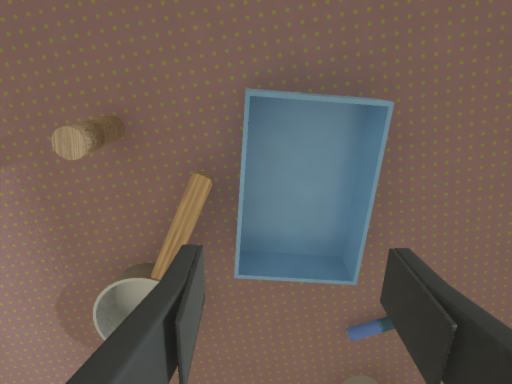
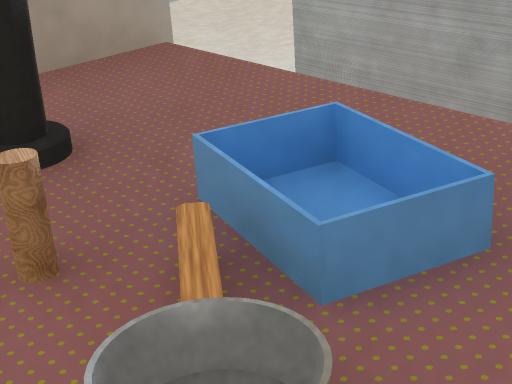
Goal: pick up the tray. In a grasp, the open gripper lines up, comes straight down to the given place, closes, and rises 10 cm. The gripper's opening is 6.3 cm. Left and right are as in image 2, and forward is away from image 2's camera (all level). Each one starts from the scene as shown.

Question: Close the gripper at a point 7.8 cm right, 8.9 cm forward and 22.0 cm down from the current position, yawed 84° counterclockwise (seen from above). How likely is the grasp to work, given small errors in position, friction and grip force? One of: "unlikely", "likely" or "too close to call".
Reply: unlikely

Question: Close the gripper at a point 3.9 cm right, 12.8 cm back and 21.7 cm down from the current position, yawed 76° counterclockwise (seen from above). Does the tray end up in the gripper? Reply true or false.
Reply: false

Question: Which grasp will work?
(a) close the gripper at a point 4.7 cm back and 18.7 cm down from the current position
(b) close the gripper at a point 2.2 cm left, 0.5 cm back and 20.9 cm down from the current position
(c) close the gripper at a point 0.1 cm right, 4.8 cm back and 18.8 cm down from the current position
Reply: (b)

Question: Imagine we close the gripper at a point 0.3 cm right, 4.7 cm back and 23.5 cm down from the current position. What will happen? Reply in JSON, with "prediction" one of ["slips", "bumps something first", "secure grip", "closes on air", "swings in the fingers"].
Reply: {"prediction": "bumps something first"}
